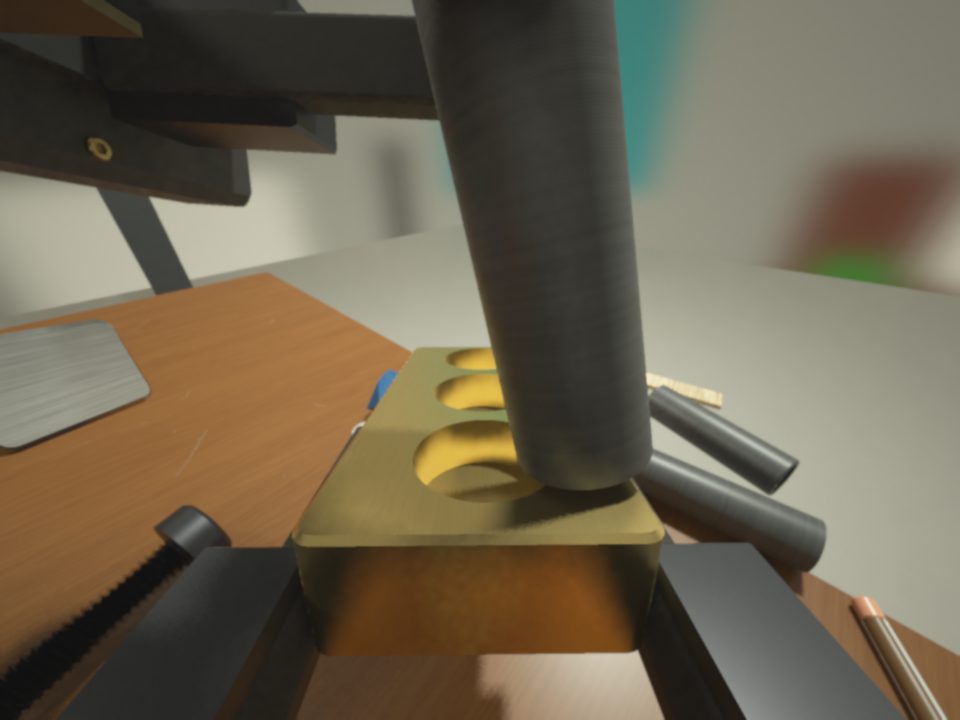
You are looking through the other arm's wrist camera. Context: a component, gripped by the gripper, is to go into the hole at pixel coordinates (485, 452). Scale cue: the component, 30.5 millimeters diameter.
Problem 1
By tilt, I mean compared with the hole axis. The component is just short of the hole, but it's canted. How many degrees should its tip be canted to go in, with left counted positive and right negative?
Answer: +13°
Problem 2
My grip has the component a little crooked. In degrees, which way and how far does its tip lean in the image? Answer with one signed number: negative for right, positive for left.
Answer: -13°
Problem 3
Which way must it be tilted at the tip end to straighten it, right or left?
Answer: left
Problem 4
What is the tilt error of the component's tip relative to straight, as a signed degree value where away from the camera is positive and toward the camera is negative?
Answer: +3°
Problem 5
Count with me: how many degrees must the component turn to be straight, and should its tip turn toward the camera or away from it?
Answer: 3 degrees, toward the camera.
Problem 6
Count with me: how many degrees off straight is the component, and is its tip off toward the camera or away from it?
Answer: 3 degrees, away from the camera.
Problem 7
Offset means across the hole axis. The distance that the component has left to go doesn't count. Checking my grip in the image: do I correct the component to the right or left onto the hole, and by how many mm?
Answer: Left, 22.4 mm
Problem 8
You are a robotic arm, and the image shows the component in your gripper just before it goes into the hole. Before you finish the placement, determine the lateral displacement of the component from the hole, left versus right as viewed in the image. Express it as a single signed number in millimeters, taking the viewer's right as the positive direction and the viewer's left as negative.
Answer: +22.4 mm
